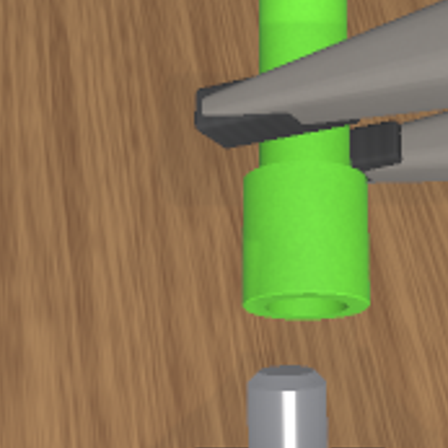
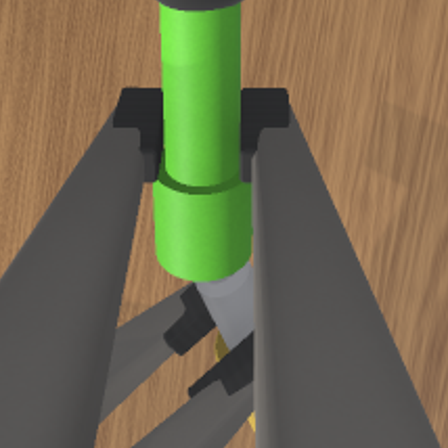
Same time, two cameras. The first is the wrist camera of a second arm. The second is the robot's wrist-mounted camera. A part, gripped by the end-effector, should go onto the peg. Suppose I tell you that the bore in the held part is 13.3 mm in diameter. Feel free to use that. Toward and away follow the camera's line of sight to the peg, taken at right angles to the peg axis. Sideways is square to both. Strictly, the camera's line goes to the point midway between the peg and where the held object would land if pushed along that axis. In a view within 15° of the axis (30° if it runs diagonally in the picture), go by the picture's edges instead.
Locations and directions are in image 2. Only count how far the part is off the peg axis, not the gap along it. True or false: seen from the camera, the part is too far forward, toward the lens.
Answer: True
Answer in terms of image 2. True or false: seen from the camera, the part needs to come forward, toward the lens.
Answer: False
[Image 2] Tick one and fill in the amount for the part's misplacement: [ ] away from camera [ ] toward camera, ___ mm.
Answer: Toward camera, 3.6 mm
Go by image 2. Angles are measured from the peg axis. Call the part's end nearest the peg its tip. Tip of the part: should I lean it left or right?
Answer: Right.
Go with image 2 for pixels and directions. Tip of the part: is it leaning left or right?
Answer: Left.
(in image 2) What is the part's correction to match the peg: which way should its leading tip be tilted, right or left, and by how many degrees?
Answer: Right, 19.7 degrees
